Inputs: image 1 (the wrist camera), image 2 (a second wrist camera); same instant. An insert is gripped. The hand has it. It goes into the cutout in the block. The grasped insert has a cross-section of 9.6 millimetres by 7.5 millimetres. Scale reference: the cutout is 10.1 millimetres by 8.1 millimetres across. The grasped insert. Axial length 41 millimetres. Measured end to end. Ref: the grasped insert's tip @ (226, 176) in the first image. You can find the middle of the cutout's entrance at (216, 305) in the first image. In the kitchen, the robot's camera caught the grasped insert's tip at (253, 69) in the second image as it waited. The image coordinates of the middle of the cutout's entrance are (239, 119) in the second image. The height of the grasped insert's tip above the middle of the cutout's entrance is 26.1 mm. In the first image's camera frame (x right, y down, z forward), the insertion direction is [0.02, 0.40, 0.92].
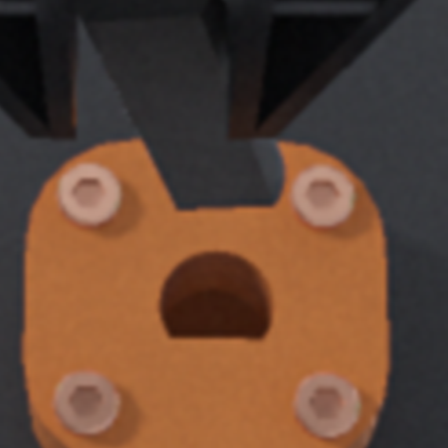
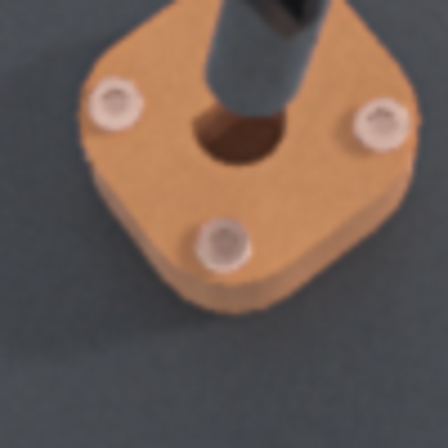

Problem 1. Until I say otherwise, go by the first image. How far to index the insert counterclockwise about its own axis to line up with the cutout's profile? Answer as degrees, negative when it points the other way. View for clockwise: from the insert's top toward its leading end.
0
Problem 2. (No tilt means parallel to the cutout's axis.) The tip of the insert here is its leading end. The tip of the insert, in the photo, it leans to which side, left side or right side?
right
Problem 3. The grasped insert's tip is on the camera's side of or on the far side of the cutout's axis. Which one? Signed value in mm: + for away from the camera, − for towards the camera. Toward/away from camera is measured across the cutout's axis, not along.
3.3
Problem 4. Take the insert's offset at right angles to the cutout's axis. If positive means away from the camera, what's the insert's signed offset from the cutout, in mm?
+3.3 mm
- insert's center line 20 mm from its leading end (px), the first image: (188, 89)
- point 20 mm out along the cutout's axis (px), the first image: (222, 238)
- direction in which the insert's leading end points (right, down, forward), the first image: [0.19, 0.40, 0.90]
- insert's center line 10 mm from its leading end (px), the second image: (266, 26)
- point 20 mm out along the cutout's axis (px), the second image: (234, 61)
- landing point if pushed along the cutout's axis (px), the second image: (257, 145)
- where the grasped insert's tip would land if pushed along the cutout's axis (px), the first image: (217, 269)
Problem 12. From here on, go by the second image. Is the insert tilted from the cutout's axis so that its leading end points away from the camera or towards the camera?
towards
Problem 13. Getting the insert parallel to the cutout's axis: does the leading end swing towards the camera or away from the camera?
away
